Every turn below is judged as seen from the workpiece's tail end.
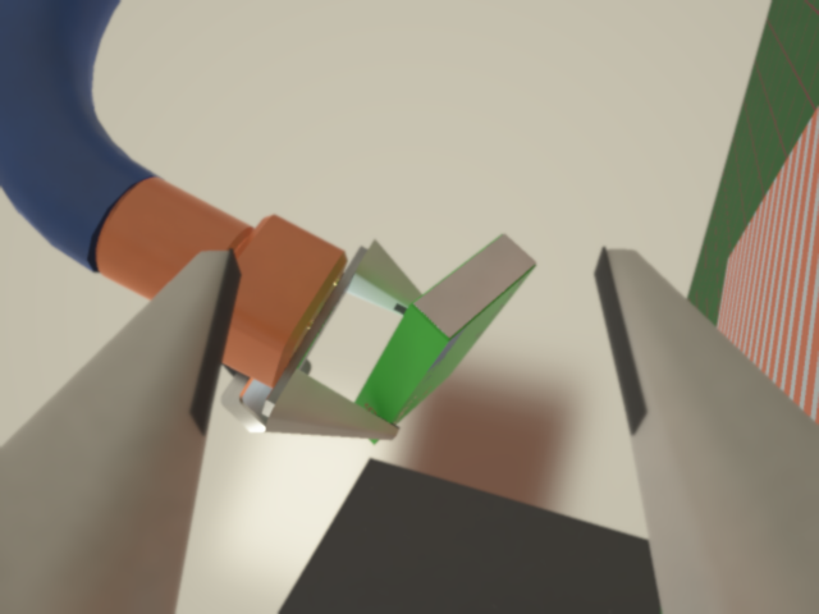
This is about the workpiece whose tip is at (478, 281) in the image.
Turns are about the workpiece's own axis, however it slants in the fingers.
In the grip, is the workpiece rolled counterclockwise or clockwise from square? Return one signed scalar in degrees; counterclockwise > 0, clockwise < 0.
21

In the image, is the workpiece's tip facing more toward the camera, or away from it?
toward
